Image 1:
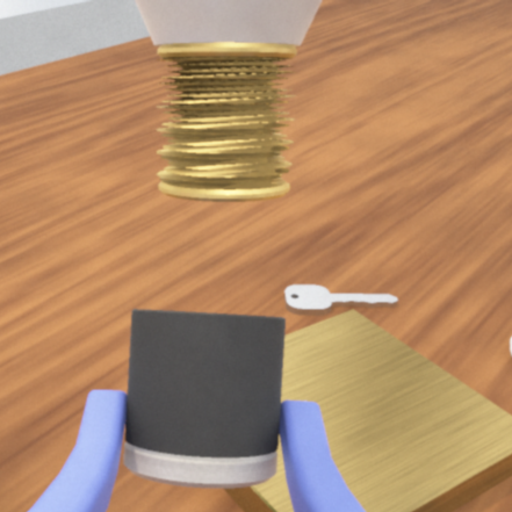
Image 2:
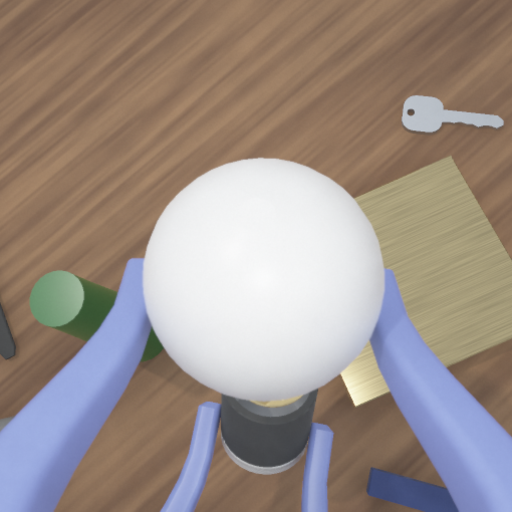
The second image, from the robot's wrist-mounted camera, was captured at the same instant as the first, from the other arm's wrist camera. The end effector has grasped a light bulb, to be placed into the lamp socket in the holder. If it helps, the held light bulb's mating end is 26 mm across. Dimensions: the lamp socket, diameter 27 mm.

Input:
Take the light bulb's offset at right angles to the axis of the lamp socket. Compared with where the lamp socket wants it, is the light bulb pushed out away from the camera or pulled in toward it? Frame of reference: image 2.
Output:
Pulled in
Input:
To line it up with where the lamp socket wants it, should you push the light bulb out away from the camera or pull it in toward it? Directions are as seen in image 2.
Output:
Push out
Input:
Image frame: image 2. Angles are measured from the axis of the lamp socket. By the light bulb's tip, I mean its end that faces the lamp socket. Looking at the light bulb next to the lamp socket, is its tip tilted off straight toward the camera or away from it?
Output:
Its tip is tilted off away from the camera.
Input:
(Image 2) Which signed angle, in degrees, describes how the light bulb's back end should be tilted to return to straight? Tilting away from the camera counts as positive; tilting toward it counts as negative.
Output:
+18°
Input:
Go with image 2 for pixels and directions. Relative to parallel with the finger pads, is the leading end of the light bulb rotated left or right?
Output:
right
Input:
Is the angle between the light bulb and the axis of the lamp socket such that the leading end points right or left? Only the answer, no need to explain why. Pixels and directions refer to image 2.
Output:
right
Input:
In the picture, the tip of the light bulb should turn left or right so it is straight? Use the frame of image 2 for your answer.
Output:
left
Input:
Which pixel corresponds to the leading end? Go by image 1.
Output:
[223, 192]
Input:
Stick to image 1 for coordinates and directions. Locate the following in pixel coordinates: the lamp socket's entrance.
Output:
[208, 313]
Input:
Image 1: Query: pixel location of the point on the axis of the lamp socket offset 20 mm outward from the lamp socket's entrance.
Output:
[214, 217]
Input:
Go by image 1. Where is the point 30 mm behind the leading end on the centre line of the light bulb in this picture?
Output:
[227, 21]
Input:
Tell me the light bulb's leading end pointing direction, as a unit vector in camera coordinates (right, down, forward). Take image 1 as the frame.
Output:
[0.00, 0.94, 0.34]
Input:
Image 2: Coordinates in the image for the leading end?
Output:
[272, 365]
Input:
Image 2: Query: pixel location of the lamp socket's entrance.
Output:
[270, 380]
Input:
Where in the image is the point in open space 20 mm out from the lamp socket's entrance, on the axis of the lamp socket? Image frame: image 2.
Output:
[274, 342]
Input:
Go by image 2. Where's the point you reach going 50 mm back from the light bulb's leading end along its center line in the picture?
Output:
[264, 291]
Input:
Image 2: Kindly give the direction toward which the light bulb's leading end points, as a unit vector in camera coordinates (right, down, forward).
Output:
[0.08, 0.53, 0.85]
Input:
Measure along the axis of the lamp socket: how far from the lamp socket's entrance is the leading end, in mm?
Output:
23.3 mm
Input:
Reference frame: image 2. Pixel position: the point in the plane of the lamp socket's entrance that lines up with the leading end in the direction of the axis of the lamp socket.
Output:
[267, 409]
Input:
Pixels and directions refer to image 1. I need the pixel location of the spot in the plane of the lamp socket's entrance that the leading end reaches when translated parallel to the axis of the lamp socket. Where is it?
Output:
[216, 313]
